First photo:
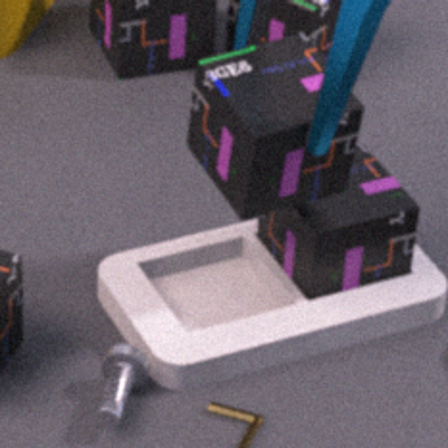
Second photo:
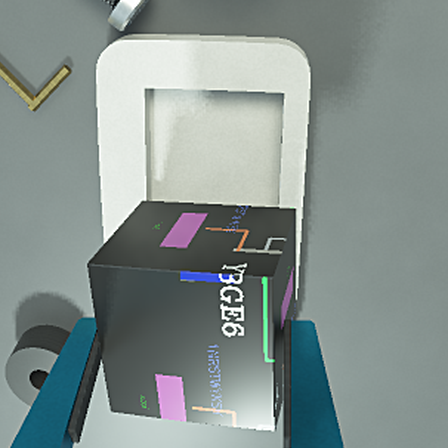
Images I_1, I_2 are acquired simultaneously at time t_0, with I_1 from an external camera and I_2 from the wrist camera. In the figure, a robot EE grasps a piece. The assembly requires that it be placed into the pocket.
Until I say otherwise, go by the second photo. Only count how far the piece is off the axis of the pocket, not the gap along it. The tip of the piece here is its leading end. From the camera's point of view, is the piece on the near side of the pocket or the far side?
The far side.
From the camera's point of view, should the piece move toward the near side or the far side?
Toward the near side.
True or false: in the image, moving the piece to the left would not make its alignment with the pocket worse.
True
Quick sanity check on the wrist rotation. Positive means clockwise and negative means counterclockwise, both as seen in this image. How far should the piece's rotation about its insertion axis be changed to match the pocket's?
3°
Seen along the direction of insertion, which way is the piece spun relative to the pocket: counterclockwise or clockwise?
It's spun counterclockwise.
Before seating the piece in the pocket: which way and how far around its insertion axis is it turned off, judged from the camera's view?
counterclockwise 3°
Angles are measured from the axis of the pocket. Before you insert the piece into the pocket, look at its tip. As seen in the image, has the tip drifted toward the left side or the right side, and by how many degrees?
The right side, 8 degrees
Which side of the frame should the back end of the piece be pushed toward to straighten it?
Right
